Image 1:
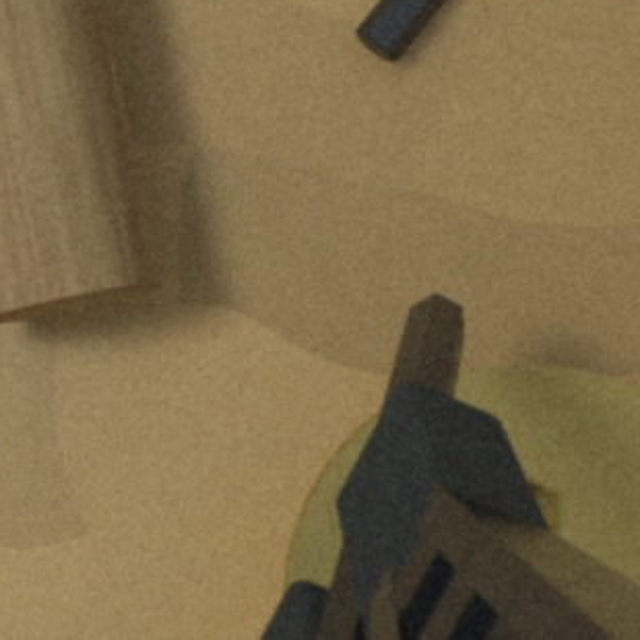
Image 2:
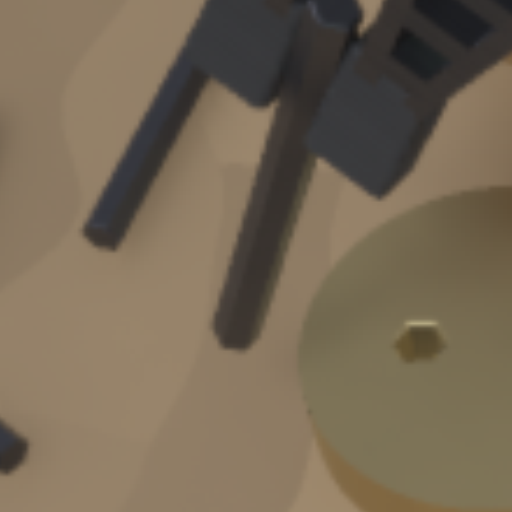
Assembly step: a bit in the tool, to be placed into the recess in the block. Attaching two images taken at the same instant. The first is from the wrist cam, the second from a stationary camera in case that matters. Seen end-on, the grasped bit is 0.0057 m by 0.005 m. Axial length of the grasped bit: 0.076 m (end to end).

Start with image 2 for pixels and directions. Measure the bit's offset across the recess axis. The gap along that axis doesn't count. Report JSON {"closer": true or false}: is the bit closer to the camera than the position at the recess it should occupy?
{"closer": true}

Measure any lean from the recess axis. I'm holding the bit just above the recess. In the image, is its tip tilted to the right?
No

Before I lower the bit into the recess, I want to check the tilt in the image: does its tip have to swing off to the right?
Yes

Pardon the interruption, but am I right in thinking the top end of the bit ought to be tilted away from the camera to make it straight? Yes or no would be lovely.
Yes

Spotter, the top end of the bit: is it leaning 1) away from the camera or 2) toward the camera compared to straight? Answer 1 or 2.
2

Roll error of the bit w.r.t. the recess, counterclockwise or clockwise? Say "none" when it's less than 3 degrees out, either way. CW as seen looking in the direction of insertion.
none

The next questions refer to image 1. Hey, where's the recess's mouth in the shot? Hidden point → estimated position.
(532, 513)

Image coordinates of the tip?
(437, 320)

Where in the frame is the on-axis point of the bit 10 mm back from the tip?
(430, 352)

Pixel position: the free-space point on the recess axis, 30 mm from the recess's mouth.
(590, 535)

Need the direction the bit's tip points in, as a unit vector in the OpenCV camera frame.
[0.23, -0.15, 0.96]

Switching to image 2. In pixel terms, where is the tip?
(235, 332)

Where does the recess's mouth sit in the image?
(419, 341)

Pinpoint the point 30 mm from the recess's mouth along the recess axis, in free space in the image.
(384, 182)

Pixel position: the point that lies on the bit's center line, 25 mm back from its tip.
(264, 237)

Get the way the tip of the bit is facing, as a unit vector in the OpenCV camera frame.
[-0.34, 0.34, 0.87]

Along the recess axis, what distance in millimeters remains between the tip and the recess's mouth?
14.3 mm

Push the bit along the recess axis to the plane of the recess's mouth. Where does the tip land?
(256, 404)

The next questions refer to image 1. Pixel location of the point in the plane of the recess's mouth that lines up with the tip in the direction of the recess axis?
(422, 327)

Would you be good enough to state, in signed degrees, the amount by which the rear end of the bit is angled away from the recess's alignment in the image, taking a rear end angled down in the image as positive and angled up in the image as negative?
+19.1°

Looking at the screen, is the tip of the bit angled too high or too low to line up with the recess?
Too high
